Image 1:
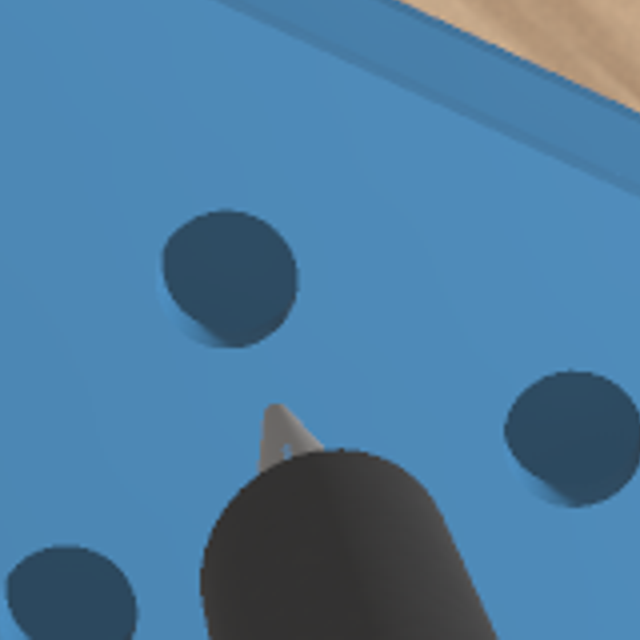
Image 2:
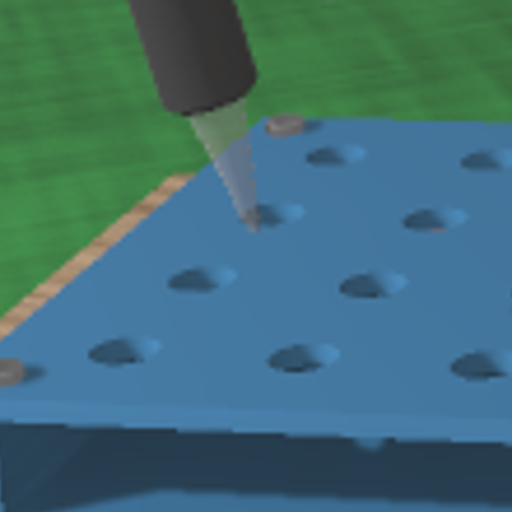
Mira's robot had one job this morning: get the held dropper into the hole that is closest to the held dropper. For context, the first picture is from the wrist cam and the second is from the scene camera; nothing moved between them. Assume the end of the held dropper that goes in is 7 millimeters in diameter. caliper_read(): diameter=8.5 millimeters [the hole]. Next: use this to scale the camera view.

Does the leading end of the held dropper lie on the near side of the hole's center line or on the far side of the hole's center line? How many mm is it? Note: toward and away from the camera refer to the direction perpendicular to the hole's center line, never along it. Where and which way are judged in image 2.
2 mm to the far side
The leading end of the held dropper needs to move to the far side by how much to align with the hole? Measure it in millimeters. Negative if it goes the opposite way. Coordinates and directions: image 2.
-2
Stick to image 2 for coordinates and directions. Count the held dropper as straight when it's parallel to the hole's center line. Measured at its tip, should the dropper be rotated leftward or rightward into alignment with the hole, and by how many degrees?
Leftward, 12°
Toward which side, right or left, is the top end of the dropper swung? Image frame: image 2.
left
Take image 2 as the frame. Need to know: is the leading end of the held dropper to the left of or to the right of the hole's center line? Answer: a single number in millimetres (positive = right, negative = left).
-4
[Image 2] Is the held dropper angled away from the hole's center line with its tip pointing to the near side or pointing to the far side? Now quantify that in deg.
1 degree to the far side
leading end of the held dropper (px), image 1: (276, 416)
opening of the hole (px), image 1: (226, 280)
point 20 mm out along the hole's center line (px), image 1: (187, 416)
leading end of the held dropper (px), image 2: (255, 231)
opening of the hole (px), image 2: (303, 357)
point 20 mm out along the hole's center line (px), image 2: (290, 199)
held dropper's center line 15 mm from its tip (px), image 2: (219, 117)
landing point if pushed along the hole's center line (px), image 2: (267, 357)
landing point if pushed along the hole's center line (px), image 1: (298, 307)
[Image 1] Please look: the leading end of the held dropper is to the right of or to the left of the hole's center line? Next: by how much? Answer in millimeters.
4 mm right
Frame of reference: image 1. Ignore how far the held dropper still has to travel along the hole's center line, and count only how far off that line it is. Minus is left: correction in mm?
-4 mm
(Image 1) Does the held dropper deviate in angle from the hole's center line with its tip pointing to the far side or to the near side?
far side
